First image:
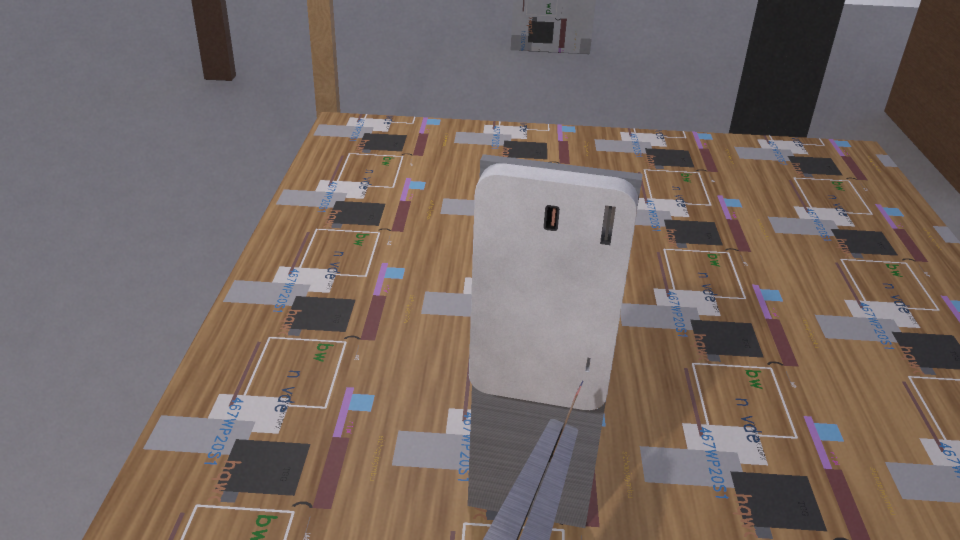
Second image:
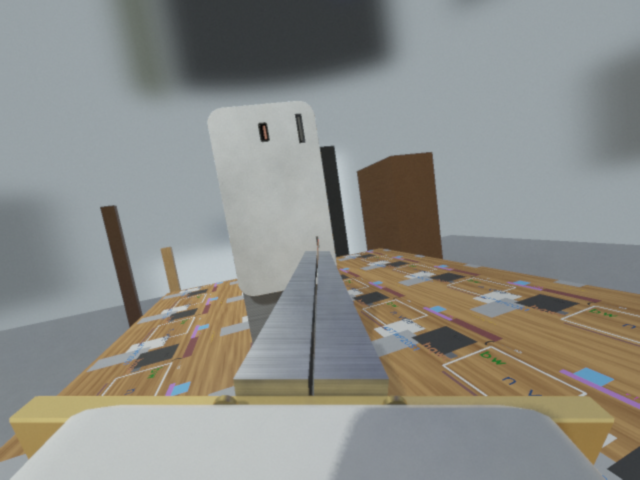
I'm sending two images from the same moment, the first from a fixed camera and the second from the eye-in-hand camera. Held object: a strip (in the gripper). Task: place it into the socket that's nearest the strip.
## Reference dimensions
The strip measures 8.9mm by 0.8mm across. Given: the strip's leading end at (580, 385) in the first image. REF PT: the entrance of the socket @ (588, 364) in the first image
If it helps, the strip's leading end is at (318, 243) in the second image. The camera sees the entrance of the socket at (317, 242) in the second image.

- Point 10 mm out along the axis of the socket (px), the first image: (586, 376)
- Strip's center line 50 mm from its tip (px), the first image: (551, 457)
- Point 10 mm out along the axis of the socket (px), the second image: (319, 243)
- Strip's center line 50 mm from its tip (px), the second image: (317, 270)
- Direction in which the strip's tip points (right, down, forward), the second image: [0.00, -0.30, 0.95]
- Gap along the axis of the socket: 20.5 mm
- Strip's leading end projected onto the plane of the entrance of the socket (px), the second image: (314, 240)
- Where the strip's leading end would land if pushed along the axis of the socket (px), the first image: (584, 361)

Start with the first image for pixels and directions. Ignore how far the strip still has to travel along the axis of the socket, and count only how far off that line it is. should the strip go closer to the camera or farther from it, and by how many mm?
farther from the camera, 1.9 mm

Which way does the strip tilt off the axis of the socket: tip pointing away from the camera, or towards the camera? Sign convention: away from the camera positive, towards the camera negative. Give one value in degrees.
-11.2

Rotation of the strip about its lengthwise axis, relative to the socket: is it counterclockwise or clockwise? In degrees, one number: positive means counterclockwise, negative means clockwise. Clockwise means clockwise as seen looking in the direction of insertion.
-13.8

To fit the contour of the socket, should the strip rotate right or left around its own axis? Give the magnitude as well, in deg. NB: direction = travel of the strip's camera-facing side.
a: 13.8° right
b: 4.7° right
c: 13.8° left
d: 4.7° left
c

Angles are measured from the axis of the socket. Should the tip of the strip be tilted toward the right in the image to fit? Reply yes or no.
no

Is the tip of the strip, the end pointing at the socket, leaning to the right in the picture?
Yes

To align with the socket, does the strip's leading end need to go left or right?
Right

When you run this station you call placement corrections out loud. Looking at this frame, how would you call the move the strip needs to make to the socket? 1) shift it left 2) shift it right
2

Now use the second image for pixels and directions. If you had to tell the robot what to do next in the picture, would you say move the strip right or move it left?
I'd say move it right.

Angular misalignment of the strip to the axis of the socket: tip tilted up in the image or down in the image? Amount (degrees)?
Up, 12.4°

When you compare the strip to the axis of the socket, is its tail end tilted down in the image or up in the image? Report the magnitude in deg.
Down, 12.4°
